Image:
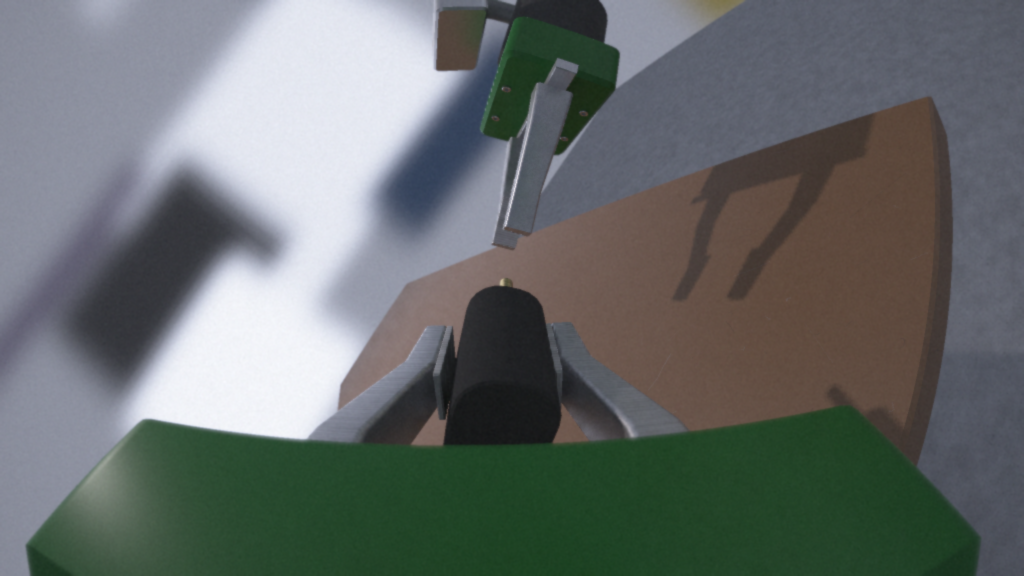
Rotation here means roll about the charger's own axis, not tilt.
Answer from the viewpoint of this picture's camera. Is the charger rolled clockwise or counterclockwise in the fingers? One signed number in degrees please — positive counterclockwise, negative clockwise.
-15
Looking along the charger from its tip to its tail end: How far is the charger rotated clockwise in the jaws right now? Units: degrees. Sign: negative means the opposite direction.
-15
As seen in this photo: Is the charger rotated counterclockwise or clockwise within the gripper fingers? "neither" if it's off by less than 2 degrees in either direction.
Clockwise
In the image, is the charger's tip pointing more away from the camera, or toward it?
Away
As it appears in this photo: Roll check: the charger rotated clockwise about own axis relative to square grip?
Yes
